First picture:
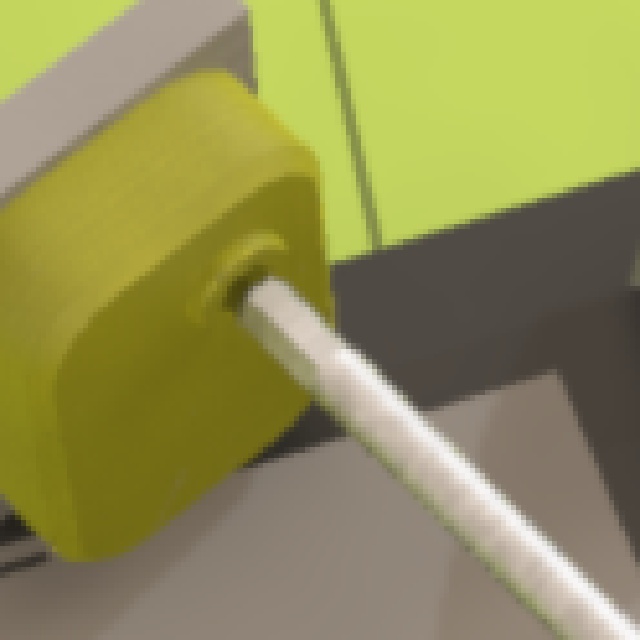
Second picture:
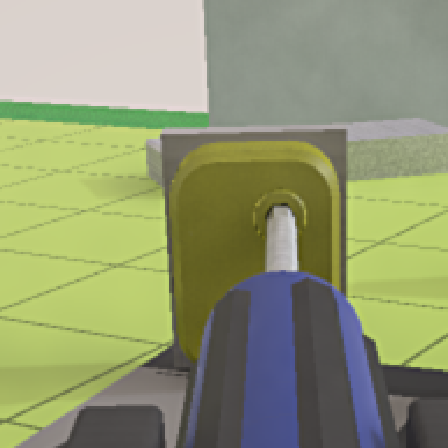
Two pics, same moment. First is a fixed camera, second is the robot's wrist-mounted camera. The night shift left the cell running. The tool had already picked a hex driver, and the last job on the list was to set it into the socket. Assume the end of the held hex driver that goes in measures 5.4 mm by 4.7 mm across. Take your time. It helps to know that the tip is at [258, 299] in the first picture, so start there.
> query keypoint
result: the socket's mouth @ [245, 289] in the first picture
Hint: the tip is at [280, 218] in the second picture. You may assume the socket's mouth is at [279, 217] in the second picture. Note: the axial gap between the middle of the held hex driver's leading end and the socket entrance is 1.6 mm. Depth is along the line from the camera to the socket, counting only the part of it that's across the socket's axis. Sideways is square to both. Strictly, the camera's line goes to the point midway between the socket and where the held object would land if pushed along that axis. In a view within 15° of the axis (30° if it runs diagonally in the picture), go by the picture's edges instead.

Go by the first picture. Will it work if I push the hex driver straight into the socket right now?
Yes. It's lined up and straight, so slide it straight in.
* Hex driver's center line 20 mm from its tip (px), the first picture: [409, 448]
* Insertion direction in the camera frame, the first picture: [-0.65, -0.57, 0.50]
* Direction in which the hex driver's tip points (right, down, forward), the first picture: [-0.65, -0.57, 0.50]
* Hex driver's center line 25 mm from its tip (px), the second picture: [281, 248]
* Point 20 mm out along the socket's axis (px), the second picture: [280, 241]
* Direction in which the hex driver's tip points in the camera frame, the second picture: [0.01, -0.42, 0.91]
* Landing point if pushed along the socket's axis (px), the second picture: [280, 216]
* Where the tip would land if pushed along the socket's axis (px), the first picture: [246, 287]
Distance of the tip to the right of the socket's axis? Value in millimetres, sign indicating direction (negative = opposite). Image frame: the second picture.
0.2
